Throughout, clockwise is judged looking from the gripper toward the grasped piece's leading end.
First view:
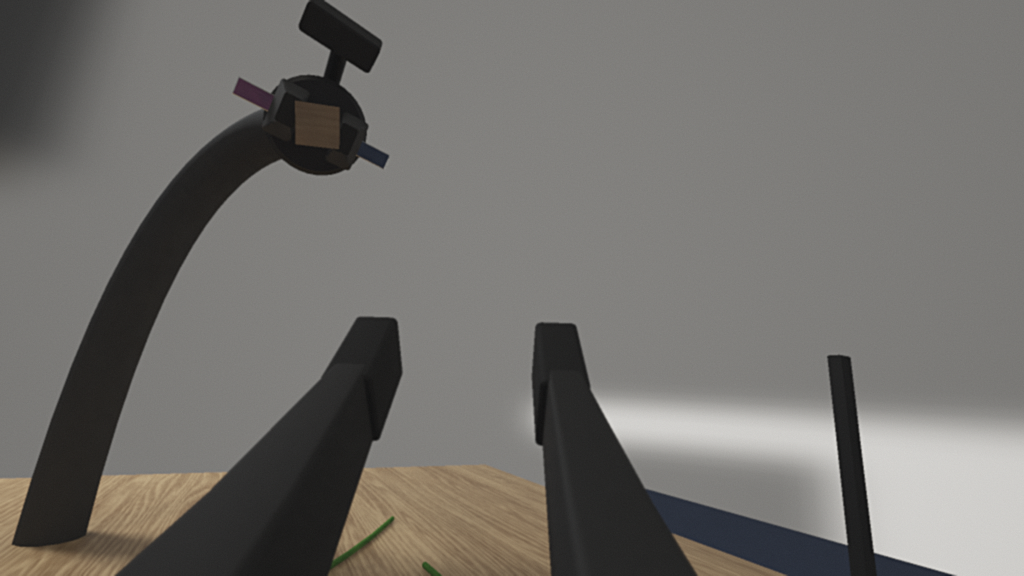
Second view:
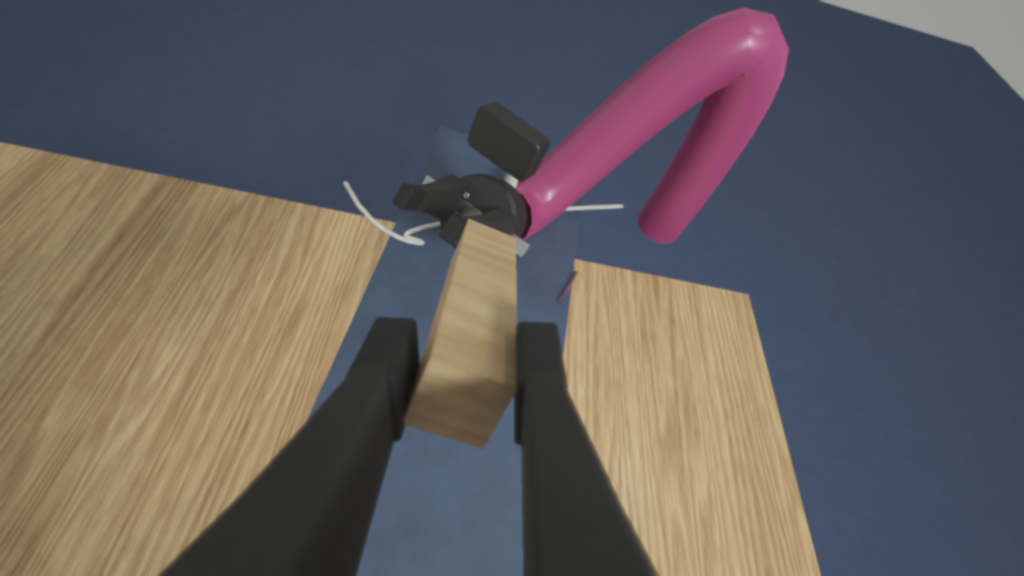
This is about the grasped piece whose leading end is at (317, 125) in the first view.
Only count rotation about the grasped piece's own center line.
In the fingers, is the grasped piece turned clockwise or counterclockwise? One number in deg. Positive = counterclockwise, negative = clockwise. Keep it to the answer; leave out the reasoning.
-21
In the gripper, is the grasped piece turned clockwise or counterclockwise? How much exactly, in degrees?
Clockwise, 21°
